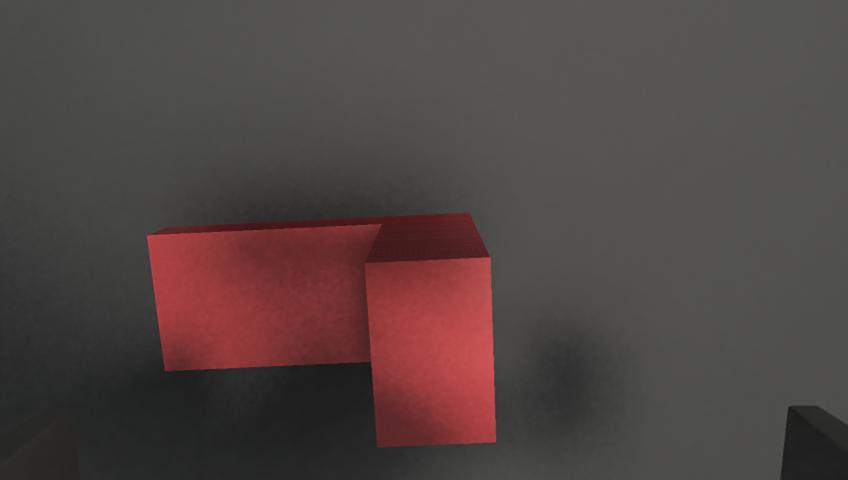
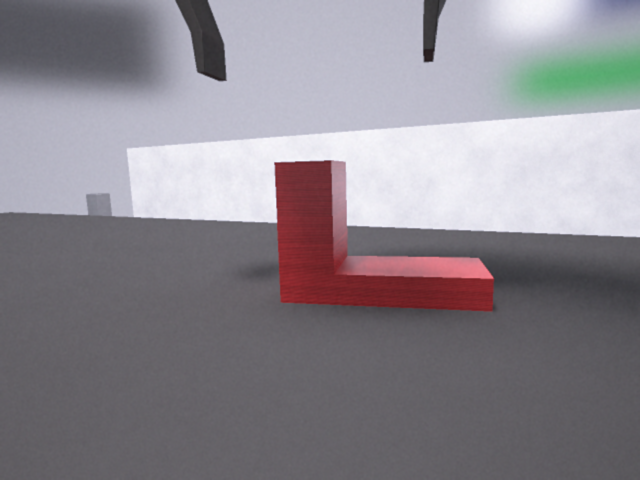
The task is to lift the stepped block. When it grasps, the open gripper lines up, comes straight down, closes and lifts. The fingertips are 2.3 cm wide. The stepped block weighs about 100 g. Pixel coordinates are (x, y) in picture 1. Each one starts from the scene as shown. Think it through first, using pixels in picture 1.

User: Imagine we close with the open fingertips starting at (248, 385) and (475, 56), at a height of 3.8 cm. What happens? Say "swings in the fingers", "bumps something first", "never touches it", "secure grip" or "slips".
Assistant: Way in: clear.
The fingers overlap it by 2.8 cm from their tips.
They meet a corner or a slope.
That's too steep for friction to hold.
Answer: slips

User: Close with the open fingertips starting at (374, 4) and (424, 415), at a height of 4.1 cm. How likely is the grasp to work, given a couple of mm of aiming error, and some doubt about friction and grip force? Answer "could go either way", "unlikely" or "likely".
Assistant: Way in: clear.
The fingers overlap it by 2.4 cm from their tips.
Width at the pads: 4.3 cm
Once gripped, the pads press on it head-on.
Weight: about 100 g
Center of mass: (369, 303), 1.0 cm horizontally from the middle of where it's gripped
The pads can hold that.
Answer: likely

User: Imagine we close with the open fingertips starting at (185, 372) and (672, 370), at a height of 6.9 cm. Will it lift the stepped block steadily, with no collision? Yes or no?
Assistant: Way in: clear.
Between the pads: nothing. They close 0.3 cm short of it.
Answer: No

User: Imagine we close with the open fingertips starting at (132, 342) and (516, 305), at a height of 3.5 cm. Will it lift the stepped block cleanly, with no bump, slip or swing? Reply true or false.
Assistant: Way in: clear.
The fingers overlap it by 3.1 cm from their tips.
Width at the pads: 2.5 cm
Once gripped, the pads press on it head-on.
Weight: about 100 g
Center of mass: (369, 303), 1.7 cm horizontally from the middle of where it's gripped
The pads can hold that.
Answer: true

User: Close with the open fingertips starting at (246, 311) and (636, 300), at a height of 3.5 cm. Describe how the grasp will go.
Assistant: Way in: clear.
The fingers overlap it by 3.1 cm from their tips.
Width at the pads: 2.6 cm
Once gripped, the pads press on it head-on.
Weight: about 100 g
Center of mass: (369, 303), 1.7 cm horizontally from the middle of where it's gripped
The pads can hold that.
Answer: It's held firmly, and lifts cleanly.
